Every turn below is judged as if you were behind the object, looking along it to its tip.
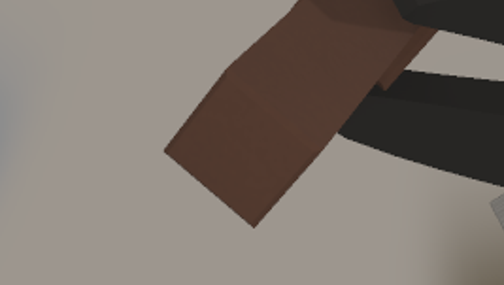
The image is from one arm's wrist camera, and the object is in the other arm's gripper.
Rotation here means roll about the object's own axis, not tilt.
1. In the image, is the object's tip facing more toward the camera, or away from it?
toward
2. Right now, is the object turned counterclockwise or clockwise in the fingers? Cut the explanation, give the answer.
clockwise
